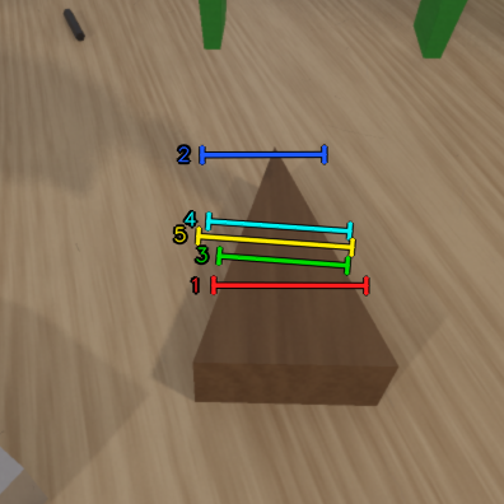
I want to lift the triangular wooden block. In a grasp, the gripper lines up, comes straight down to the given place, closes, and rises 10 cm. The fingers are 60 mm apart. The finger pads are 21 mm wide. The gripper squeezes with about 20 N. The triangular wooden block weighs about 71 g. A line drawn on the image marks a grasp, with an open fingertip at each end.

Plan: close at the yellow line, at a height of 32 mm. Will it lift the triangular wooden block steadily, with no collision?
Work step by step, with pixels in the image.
Open fingertips: (198, 236) and (352, 247)
Way in: clear.
Between the pads: nothing. They close 2 mm short of it.
Answer: No
